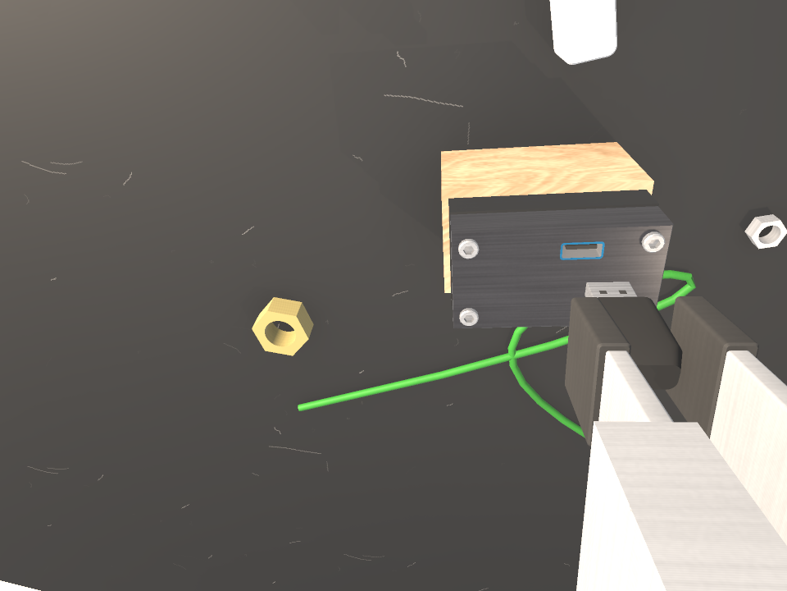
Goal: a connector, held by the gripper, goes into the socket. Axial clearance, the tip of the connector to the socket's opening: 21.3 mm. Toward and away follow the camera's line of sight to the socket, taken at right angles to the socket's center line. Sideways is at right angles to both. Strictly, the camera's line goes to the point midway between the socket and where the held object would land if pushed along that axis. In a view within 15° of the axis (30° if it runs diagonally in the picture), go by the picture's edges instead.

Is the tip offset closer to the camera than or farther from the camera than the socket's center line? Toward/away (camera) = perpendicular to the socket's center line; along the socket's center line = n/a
Farther

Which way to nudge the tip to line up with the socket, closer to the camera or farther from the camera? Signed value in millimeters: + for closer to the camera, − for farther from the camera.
2.5

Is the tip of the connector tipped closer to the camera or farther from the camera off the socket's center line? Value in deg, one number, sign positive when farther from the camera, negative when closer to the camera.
0

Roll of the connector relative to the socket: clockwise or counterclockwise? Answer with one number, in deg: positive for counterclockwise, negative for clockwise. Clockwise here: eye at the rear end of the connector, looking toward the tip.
-1

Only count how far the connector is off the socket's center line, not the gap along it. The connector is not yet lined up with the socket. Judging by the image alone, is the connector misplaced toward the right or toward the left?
Toward the right
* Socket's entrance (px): (582, 250)
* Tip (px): (606, 288)
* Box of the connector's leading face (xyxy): [584, 281, 629, 295]
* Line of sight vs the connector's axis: 35°
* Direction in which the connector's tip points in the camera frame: [0.08, -0.53, 0.85]
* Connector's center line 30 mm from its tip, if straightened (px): (638, 351)
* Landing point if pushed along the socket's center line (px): (589, 254)
